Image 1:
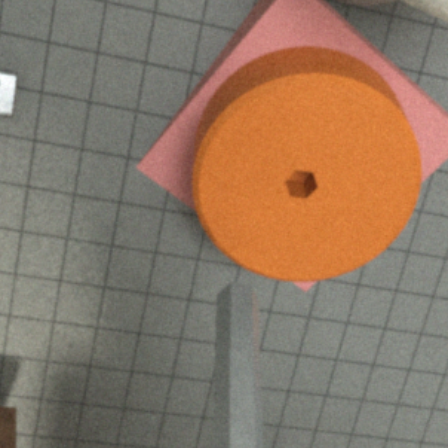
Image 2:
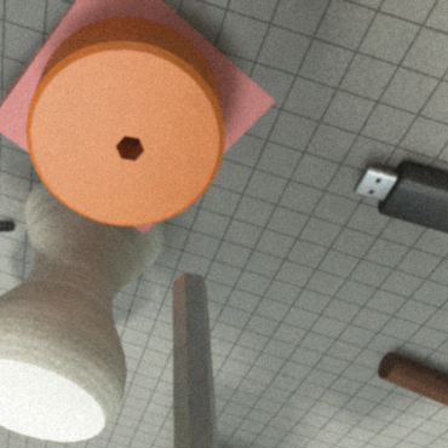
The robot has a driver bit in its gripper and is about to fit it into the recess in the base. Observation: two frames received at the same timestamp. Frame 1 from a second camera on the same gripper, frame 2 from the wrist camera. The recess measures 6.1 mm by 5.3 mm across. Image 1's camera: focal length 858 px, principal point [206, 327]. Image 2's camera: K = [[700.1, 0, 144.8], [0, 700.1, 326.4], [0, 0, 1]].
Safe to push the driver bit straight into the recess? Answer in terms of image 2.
Not yet. Tilt the driver bit's back end 3° farther from the camera, pivoting on its leading end. Shift the driver bit 12.3 mm left and 2.8 mm closer to the camera. Then slide it straight in.
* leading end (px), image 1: [237, 296]
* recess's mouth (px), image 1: [301, 184]
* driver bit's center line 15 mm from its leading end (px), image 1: [237, 369]
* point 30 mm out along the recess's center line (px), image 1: [317, 274]
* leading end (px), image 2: [189, 284]
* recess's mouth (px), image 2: [129, 148]
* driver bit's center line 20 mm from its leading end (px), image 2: [193, 365]
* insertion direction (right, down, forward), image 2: [0.04, -0.66, 0.75]
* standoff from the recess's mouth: 40.9 mm
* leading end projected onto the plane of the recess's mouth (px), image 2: [188, 164]
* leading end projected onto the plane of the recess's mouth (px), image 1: [233, 167]
